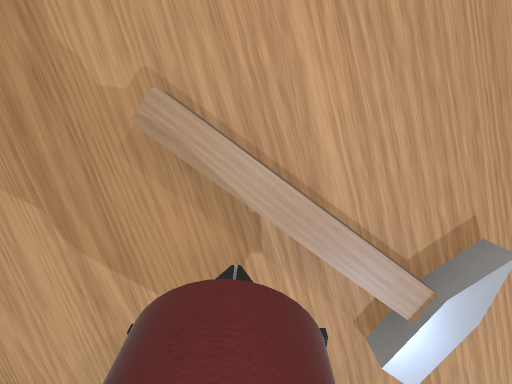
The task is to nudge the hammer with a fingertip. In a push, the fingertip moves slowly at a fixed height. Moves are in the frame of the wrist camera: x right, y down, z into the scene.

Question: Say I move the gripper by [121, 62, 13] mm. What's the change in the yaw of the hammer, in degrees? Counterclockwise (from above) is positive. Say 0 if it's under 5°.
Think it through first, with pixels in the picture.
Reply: The push goes from [236, 276] to [420, 365].
In the picture, it goes mostly right.
The center of mass is at [415, 306]. Projected to the push's height, it's at [411, 302].
The push's line passes below the center of mass.
Pushing right, below the center of mass, turns it counterclockwise.
Answer: 45

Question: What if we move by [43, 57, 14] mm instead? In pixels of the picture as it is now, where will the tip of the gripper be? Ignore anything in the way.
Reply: [302, 355]
